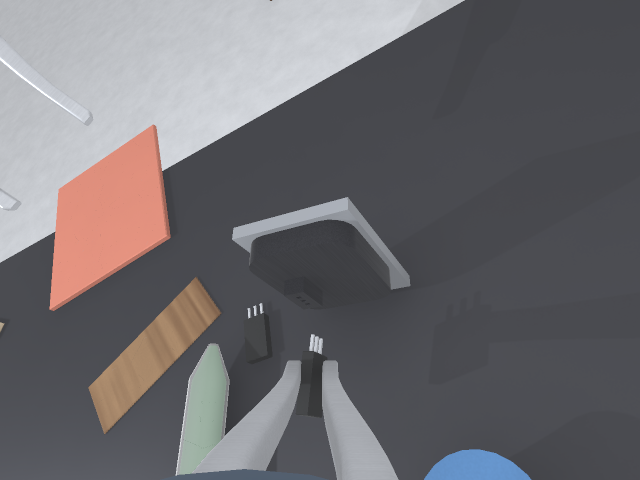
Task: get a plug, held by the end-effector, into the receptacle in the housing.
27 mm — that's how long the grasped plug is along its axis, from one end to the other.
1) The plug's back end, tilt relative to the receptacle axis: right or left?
left

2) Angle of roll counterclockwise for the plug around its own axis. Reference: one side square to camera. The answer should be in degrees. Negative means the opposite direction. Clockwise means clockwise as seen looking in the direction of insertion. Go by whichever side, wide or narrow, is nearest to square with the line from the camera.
27.1

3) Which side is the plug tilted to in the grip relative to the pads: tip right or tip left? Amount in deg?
right, 5.0°

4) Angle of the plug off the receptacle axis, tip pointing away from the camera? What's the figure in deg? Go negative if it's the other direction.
-7.1

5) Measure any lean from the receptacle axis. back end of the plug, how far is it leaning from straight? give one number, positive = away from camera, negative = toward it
+7.1°

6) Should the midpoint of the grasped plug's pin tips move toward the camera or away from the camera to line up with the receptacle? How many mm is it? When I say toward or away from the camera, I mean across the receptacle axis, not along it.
toward, 3 mm

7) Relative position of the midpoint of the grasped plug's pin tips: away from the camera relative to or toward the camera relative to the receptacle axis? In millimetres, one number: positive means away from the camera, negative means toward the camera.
3

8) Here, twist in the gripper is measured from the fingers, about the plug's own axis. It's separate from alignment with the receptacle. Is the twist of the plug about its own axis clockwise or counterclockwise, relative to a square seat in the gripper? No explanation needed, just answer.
counterclockwise

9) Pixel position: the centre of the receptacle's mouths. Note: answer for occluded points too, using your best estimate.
[303, 301]

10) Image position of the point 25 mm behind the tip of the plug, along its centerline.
[309, 408]

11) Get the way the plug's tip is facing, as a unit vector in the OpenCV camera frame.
[0.09, -0.91, 0.41]

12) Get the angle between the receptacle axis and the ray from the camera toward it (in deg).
67.9°

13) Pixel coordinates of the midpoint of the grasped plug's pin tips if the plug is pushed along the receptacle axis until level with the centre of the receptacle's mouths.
[317, 304]

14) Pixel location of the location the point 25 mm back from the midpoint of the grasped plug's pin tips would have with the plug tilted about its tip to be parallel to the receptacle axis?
[316, 408]
